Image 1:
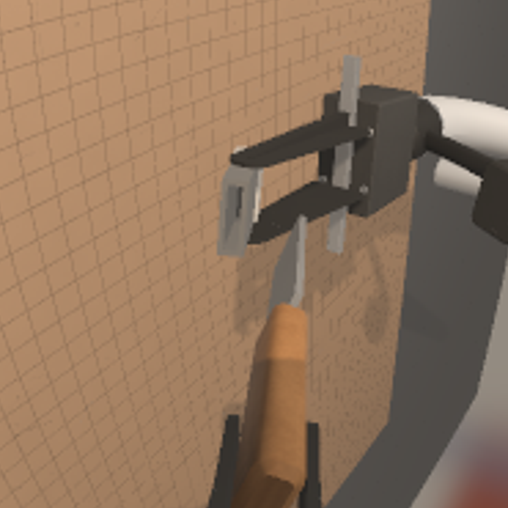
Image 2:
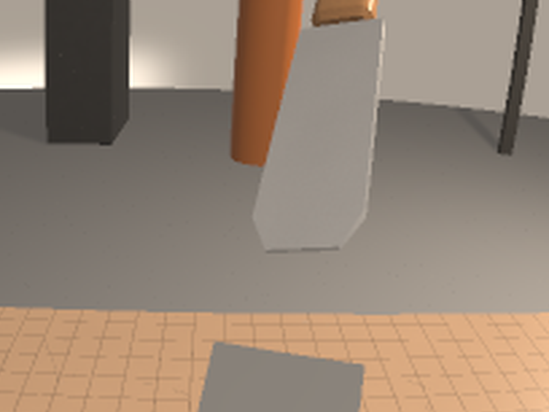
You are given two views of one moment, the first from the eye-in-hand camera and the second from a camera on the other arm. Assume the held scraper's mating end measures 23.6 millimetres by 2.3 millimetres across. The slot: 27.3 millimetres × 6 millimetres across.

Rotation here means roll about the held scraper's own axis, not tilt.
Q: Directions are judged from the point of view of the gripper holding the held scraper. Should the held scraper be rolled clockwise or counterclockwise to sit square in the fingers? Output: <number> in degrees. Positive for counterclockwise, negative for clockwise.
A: 18.7

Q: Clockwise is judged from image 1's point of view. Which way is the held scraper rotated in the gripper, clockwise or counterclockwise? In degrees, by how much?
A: 18.7 deg clockwise
